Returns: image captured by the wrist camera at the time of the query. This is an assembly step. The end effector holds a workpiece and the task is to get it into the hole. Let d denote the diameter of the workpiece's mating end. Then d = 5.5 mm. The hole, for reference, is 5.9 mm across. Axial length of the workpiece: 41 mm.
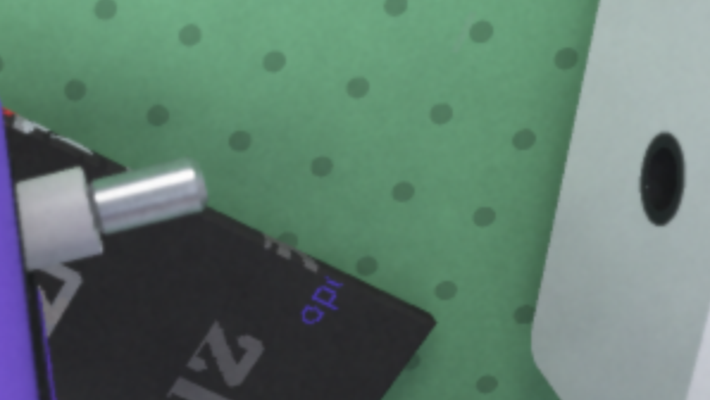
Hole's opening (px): [662, 179]
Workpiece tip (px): [203, 181]
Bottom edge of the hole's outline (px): [660, 211]
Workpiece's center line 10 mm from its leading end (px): [101, 207]
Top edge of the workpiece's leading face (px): [198, 162]
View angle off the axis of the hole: 66°

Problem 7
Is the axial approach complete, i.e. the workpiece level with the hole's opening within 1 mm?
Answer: No
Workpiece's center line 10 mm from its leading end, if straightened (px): [98, 178]
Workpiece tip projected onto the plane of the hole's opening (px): [647, 195]
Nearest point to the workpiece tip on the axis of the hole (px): [208, 165]

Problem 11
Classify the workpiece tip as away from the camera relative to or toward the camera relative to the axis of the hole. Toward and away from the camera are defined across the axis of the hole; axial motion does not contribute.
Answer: Away

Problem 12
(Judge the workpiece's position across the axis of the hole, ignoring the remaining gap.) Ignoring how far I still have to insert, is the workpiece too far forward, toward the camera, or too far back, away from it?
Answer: It's too far back.

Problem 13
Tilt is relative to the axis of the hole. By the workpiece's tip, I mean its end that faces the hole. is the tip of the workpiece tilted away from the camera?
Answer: no

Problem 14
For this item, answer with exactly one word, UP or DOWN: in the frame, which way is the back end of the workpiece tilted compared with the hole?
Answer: DOWN

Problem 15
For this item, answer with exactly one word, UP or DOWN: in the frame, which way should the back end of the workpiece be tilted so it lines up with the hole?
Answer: UP

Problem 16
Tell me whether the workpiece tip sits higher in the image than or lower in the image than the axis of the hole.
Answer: Lower

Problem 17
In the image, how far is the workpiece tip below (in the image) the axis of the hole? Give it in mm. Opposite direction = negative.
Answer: 1.5
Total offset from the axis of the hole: 3.2 mm
